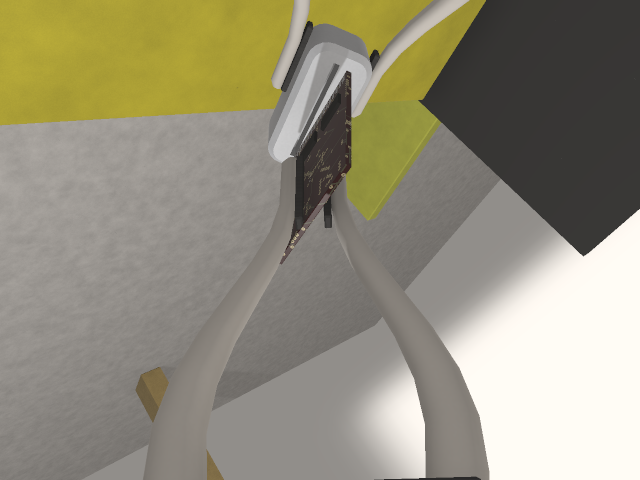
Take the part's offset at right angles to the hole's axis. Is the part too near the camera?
Yes
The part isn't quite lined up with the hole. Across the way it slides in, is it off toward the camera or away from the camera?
toward
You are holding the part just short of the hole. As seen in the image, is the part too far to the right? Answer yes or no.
Yes
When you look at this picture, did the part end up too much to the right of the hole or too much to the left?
right
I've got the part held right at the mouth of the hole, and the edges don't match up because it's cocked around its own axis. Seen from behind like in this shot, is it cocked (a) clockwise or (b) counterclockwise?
a
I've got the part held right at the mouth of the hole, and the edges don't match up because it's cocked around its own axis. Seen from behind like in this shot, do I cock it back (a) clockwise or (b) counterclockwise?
b
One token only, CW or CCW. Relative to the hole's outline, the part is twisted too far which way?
CW
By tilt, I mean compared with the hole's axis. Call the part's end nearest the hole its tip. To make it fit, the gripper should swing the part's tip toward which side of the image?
Left
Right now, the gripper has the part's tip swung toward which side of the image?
Right
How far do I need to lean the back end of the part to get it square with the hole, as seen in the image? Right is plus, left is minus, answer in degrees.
5°
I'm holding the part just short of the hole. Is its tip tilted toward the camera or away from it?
Away from the camera.
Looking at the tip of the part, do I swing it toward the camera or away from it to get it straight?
Toward
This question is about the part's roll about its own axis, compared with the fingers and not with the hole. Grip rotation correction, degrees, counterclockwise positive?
+32°
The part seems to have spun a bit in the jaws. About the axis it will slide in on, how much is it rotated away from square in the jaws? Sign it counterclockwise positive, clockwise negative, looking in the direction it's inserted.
-32°
